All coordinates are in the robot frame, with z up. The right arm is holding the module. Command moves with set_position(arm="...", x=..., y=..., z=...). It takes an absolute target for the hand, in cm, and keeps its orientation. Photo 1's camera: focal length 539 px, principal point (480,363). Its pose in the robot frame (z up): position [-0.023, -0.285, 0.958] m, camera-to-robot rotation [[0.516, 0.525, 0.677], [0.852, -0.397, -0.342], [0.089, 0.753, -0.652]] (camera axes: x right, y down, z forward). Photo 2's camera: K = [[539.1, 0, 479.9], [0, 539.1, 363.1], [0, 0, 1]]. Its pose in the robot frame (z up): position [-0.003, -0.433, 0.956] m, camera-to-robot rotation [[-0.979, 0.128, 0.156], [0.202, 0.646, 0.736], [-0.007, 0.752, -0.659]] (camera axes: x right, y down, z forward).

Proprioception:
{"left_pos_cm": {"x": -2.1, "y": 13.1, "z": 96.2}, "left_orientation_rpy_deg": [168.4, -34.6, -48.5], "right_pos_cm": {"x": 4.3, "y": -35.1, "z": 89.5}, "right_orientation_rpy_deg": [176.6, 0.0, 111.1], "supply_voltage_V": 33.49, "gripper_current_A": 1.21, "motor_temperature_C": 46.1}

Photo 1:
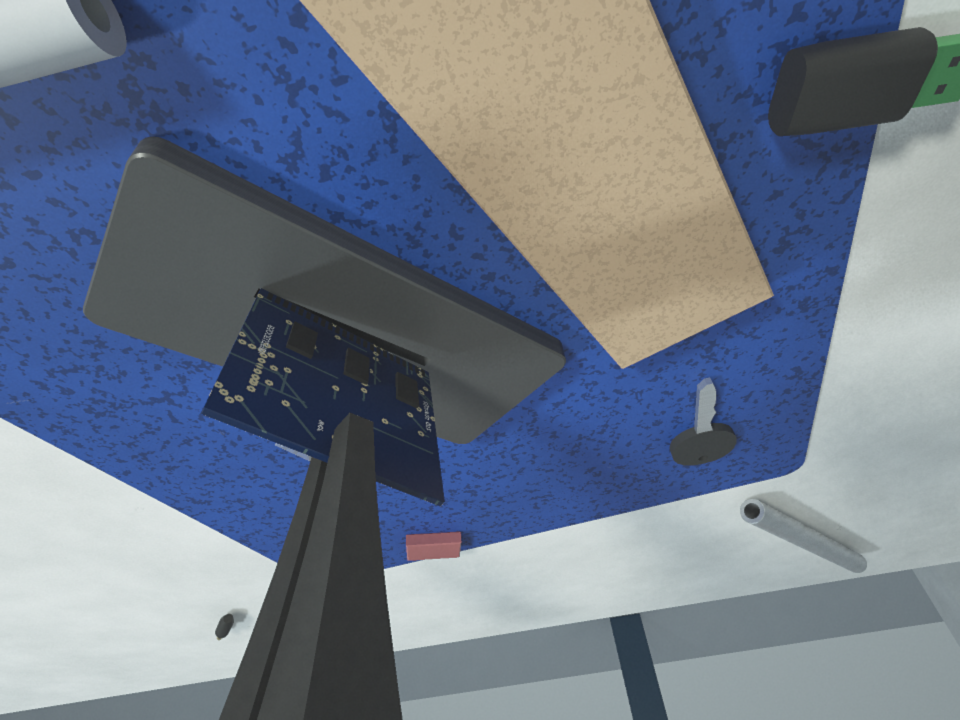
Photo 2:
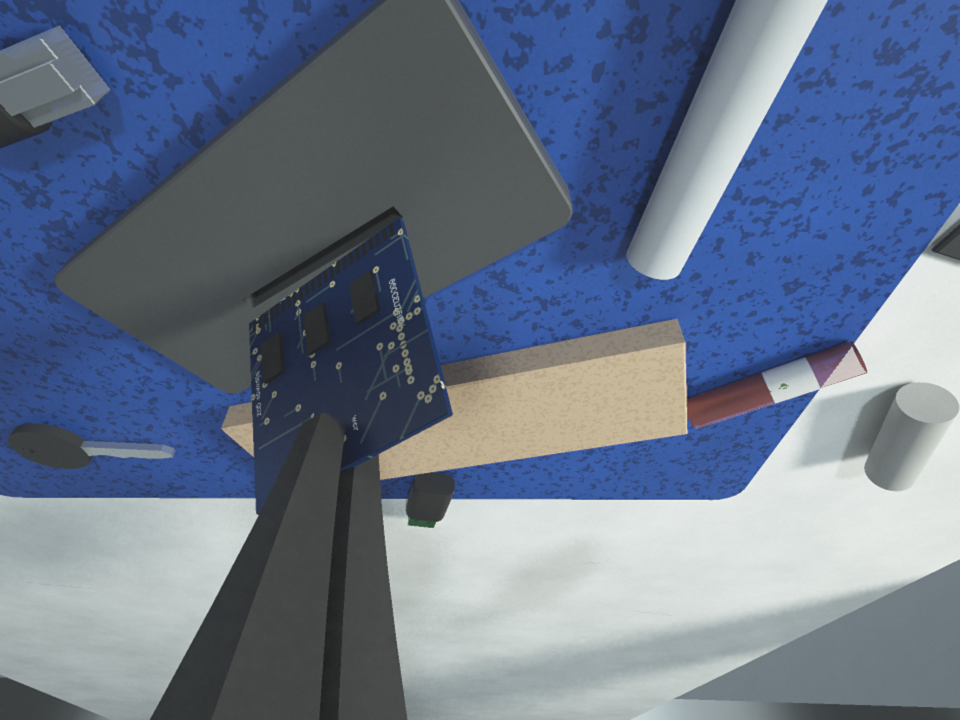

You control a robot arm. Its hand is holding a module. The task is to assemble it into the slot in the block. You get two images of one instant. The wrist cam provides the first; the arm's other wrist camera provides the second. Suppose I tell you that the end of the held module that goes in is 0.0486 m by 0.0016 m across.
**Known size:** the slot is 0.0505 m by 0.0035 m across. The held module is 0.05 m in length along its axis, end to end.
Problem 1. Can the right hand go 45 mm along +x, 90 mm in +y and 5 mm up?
set_position(arm="right", x=8.8, y=-26.1, z=90.0)
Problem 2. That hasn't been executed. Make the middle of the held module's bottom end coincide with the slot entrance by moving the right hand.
set_position(arm="right", x=4.4, y=-35.2, z=89.2)
